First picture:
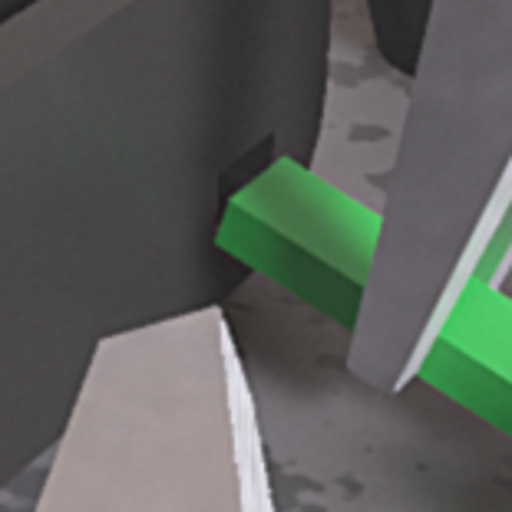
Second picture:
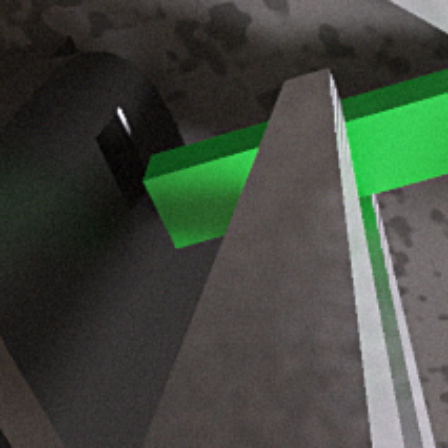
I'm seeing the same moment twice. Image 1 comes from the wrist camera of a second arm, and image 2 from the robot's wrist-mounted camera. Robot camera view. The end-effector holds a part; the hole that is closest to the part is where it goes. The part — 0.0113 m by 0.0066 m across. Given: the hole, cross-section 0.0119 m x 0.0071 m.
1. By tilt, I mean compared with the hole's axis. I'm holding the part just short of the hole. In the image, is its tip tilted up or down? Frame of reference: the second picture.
Down

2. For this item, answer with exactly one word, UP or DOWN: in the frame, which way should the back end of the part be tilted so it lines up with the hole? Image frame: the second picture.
DOWN

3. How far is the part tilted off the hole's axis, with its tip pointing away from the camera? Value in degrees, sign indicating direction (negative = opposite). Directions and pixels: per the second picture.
-13

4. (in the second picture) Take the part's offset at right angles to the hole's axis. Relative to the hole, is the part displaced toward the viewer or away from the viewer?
Away from the viewer

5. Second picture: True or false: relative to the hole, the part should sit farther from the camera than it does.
False
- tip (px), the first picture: (250, 199)
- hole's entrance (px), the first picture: (247, 179)
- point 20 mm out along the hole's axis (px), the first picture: (397, 234)
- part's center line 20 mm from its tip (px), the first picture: (396, 293)
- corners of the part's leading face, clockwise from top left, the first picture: (229, 199), (284, 155), (269, 198), (215, 242)
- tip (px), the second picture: (163, 201)
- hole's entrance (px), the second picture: (125, 160)
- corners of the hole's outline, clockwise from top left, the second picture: (119, 110), (153, 180), (132, 211), (96, 139)
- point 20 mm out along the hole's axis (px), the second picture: (255, 141)
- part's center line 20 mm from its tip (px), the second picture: (302, 162)
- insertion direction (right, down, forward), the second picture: [-0.91, 0.15, 0.38]
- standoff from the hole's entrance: 4.2 mm
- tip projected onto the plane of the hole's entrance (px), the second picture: (137, 205)
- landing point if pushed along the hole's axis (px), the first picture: (218, 187)

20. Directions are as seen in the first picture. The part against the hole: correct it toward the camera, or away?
away
